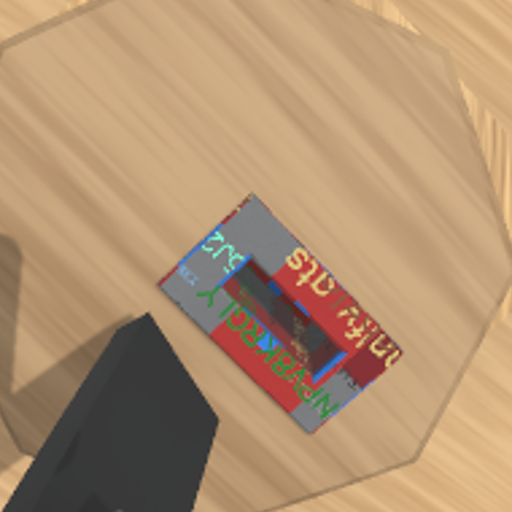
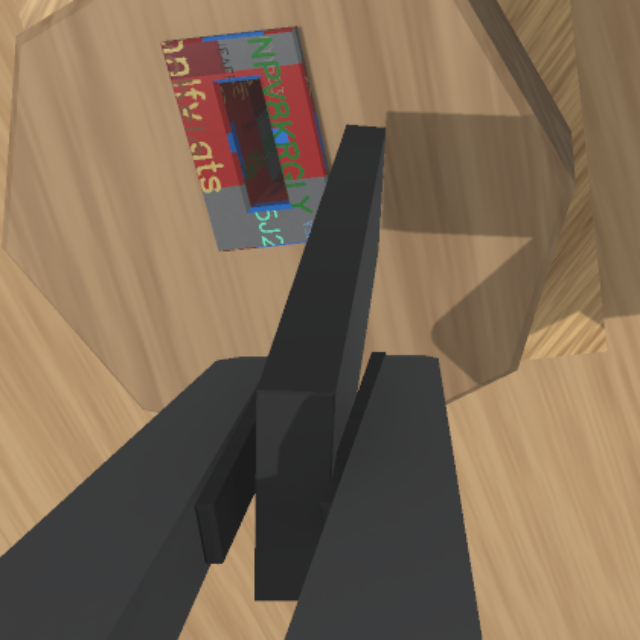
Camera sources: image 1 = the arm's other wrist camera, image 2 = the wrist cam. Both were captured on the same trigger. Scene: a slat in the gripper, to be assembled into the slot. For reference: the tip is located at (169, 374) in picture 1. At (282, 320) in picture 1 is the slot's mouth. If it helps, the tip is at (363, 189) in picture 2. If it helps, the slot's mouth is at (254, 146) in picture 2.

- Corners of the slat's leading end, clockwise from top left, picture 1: (117, 328), (149, 311), (219, 419), (188, 434)
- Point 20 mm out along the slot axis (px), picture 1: (283, 364)
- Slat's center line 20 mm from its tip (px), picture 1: (140, 439)
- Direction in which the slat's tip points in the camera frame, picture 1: [0.06, -0.44, 0.90]
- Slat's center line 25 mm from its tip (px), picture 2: (347, 259)
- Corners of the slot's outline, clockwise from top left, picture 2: (217, 84), (258, 79), (288, 205), (250, 209)
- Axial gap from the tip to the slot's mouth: 6 mm
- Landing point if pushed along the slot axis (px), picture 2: (370, 175)
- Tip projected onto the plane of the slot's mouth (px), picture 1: (173, 361)

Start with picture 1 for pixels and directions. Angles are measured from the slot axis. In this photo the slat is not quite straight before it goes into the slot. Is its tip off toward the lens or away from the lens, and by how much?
Toward the lens, 5°

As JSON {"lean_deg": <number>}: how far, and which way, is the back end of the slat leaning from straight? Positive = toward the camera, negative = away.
{"lean_deg": -5}

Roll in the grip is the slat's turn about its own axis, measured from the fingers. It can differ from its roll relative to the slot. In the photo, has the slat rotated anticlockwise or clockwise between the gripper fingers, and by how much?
It has rotated 7° clockwise between the fingers.

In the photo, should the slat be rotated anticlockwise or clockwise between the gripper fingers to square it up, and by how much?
It should be rotated 7° anticlockwise between the fingers.

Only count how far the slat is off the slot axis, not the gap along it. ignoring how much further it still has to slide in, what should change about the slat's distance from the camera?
make it closer

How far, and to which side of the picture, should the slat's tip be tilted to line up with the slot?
4° to the left

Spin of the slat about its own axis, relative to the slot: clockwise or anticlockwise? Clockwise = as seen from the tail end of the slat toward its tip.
Clockwise

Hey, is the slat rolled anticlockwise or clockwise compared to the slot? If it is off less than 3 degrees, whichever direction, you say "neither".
Clockwise

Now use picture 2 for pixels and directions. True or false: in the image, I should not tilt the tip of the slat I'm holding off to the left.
True

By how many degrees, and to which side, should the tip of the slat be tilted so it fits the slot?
7° to the right
